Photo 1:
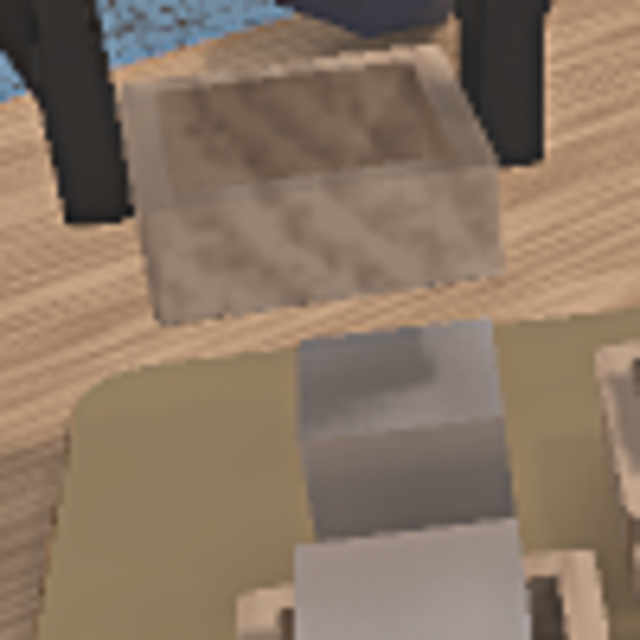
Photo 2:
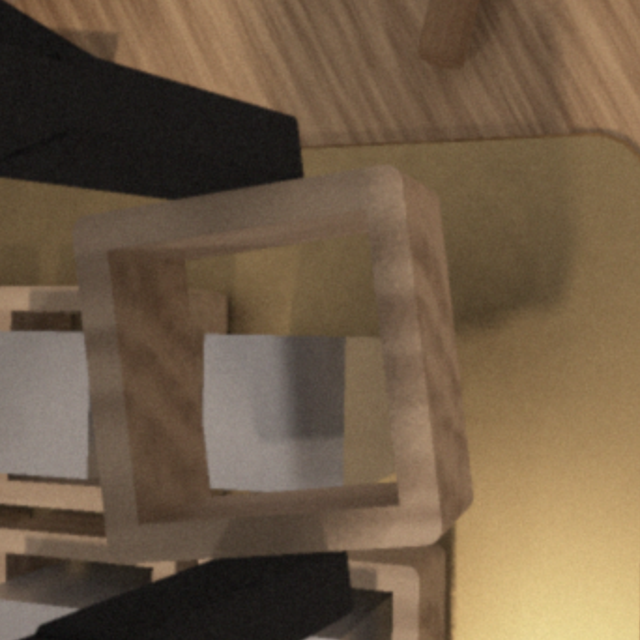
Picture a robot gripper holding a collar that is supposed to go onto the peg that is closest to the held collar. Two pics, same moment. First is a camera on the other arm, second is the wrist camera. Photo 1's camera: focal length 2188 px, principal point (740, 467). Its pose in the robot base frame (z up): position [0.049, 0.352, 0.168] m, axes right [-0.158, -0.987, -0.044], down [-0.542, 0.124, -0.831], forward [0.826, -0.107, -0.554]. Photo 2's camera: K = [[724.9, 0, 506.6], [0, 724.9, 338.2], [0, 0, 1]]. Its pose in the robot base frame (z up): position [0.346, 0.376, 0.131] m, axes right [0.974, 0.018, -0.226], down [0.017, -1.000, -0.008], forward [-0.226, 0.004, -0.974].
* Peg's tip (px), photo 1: (398, 376)
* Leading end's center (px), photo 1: (314, 230)
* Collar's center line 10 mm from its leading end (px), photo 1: (303, 156)
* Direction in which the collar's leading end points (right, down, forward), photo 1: [0.02, 0.85, 0.52]
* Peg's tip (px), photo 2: (271, 413)
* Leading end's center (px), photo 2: (307, 366)
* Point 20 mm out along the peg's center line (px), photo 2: (188, 428)
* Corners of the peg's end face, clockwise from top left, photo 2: (204, 334), (345, 336), (342, 497), (201, 487)
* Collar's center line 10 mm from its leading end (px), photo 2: (268, 370)
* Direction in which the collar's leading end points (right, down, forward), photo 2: [0.19, -0.02, 0.98]
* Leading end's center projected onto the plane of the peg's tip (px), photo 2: (353, 363)
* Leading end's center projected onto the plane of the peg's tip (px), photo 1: (331, 330)

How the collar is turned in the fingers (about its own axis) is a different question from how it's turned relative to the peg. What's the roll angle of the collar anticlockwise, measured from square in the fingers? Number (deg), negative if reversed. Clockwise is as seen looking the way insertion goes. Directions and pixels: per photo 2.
0

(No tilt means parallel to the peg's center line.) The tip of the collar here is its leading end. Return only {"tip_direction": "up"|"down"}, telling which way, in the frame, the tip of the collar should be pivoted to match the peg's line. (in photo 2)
{"tip_direction": "down"}

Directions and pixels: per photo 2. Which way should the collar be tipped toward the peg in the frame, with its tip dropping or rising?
dropping

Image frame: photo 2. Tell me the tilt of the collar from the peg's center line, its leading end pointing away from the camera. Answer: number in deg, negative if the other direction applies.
2

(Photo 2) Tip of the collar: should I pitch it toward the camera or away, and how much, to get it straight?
Toward, 2°

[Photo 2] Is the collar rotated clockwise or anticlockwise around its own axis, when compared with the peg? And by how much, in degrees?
Anticlockwise, 8°

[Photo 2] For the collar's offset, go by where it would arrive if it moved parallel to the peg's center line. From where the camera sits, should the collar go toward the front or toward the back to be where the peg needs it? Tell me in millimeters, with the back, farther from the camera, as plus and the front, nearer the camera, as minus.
+15 mm

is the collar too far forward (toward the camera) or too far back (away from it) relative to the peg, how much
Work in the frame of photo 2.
too far forward, 15 mm

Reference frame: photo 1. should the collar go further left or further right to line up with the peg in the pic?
further right
